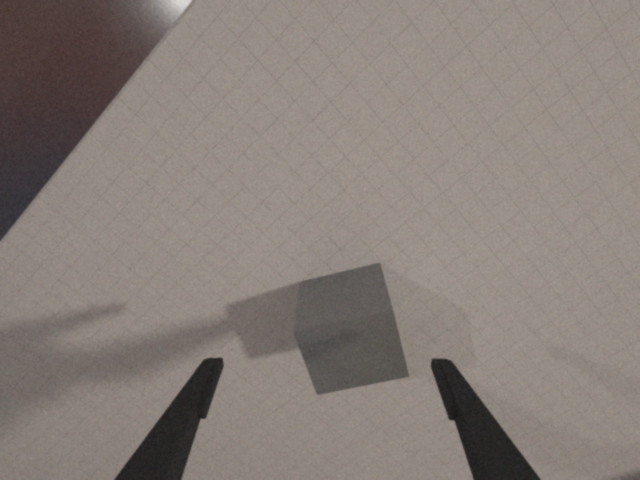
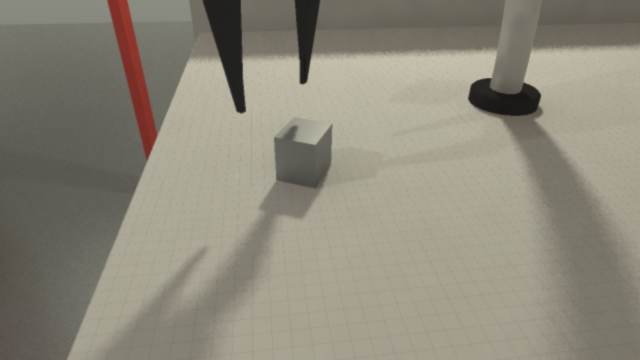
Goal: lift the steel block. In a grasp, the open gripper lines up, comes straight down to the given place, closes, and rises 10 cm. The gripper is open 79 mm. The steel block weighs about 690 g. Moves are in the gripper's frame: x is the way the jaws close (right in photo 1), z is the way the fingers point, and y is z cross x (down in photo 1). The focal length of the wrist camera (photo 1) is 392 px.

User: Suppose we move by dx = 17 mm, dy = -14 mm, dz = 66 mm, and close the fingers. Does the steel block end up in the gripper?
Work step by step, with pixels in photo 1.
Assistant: Open fingertips: (282, 253) and (434, 253)
Their height above the table: 12 mm
Way in: clear.
Between the pads: nothing. They close 9 mm to the side of it.
Answer: No
